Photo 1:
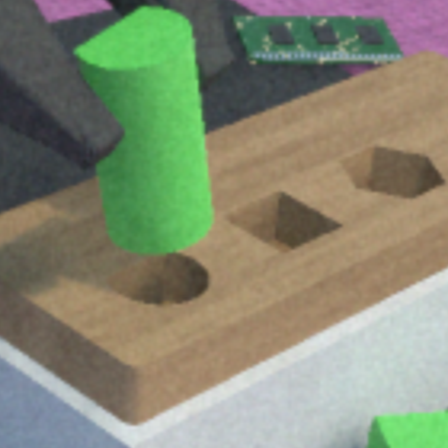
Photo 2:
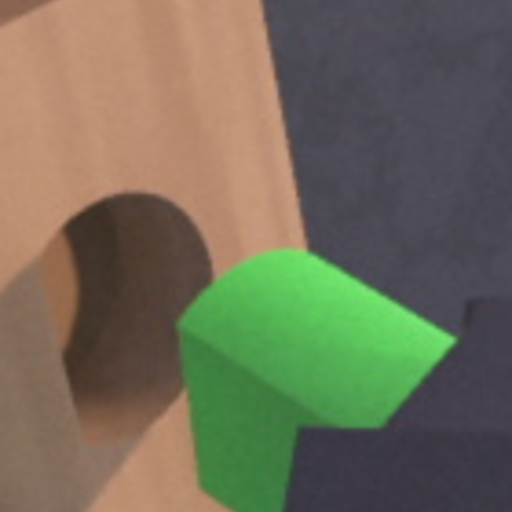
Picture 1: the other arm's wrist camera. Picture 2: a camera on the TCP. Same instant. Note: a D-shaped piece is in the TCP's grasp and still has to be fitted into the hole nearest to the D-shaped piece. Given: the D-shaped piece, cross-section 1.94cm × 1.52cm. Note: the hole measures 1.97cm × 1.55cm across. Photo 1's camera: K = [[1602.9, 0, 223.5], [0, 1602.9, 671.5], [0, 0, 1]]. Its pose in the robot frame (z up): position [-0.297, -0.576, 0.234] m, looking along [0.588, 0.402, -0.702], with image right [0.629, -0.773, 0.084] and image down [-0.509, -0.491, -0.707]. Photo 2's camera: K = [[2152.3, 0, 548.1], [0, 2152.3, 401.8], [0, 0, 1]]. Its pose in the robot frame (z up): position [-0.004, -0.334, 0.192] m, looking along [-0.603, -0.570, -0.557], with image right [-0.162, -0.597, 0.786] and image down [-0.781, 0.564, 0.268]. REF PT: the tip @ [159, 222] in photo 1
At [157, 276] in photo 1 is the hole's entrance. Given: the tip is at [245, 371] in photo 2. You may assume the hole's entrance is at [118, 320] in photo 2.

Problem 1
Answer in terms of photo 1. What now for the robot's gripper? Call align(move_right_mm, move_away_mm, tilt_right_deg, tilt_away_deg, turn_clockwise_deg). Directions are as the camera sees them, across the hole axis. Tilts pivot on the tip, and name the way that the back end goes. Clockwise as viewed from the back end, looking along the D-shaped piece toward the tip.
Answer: align(0.2, 1.7, 10, 6, 3)
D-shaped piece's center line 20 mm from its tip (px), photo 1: [145, 122]
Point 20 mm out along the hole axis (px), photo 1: [163, 177]
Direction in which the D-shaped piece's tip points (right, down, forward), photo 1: [0.09, 0.64, 0.77]
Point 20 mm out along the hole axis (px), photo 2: [312, 391]
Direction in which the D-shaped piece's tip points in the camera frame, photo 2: [-0.76, -0.45, 0.48]
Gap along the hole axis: 12 mm
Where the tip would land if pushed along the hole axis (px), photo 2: [131, 329]
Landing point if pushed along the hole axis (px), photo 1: [156, 280]

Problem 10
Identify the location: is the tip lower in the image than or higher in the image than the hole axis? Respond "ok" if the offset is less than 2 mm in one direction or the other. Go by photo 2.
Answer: ok

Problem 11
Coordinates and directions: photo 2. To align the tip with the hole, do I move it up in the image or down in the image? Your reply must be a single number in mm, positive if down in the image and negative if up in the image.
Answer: 0
